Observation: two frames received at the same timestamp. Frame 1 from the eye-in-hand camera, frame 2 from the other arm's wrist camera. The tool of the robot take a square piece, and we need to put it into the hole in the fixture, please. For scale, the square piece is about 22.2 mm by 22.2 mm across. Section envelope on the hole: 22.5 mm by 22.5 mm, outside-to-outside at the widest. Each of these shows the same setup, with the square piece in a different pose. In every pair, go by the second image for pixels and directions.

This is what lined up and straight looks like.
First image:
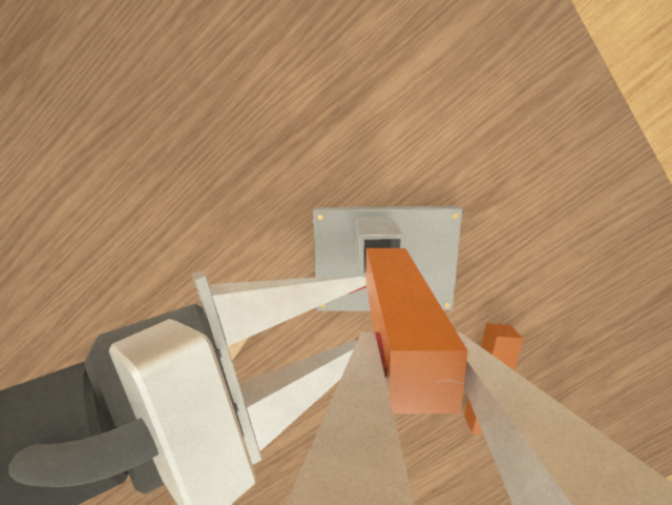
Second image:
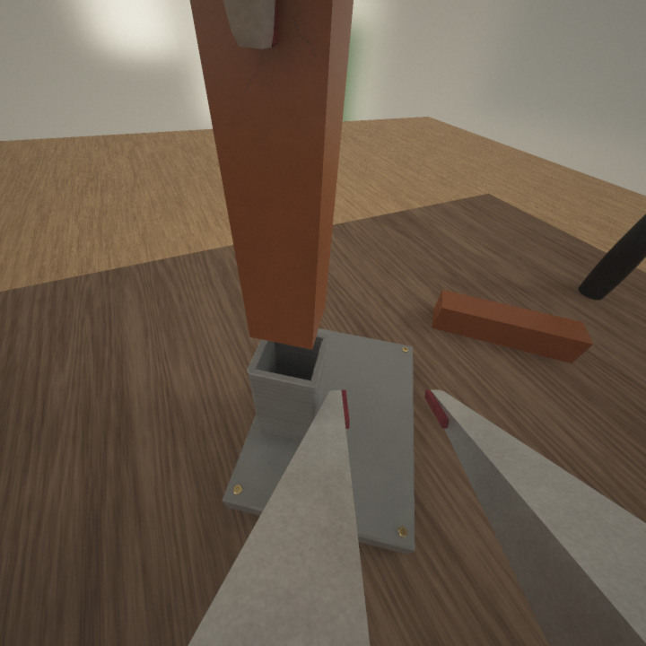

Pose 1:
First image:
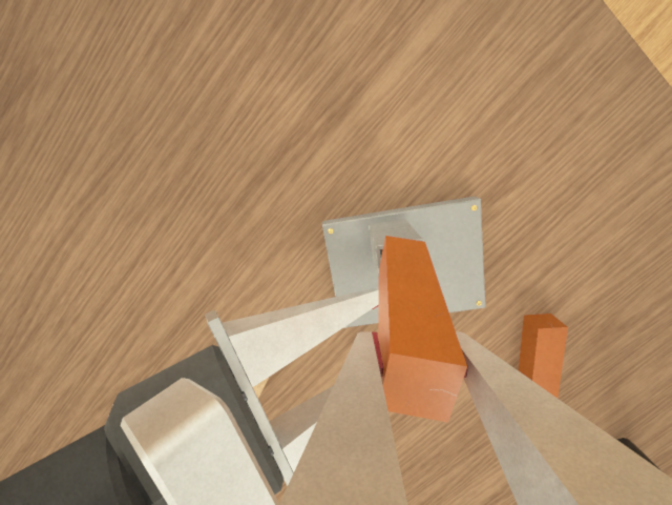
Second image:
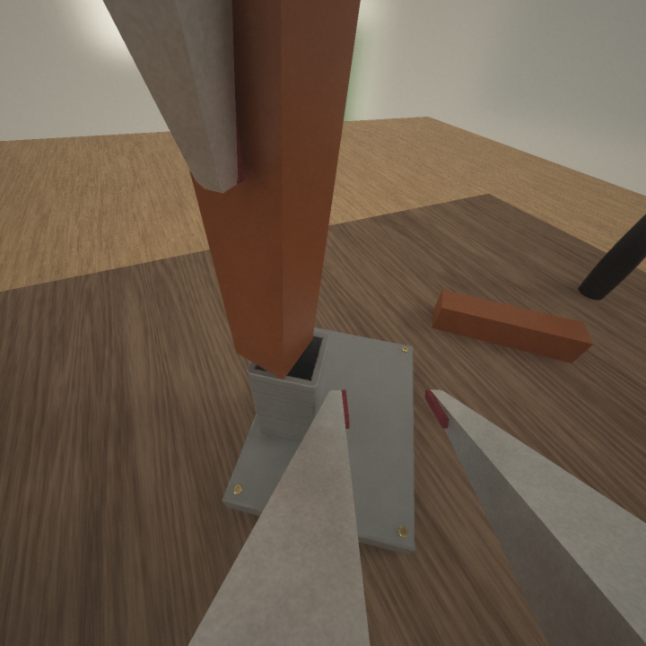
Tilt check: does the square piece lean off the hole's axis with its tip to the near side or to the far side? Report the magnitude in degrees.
8° to the far side
